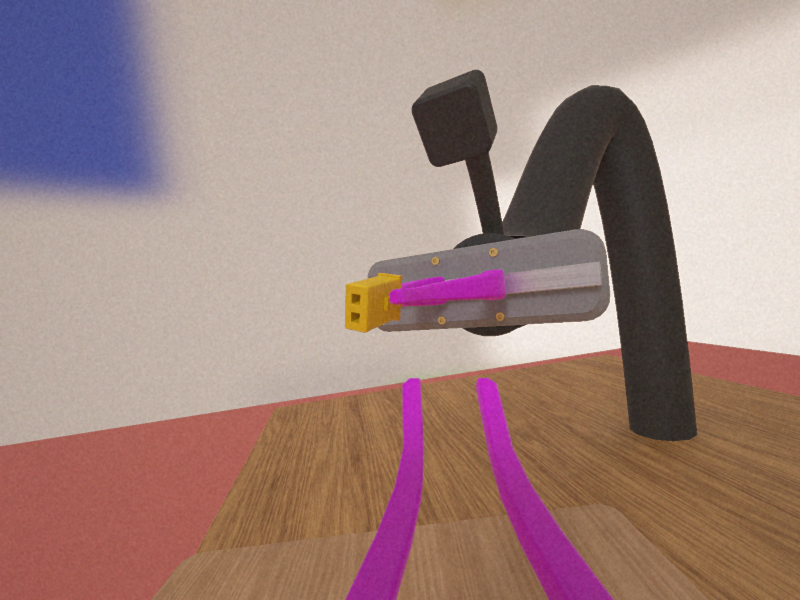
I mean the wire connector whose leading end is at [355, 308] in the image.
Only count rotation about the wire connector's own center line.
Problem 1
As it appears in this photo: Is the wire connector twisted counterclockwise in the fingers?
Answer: no
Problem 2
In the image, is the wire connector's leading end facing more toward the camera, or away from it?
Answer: toward
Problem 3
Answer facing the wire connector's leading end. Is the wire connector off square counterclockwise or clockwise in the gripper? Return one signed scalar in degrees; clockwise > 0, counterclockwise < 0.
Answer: 13.7
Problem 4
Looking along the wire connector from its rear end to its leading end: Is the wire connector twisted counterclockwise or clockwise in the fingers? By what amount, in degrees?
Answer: 13.7° counterclockwise
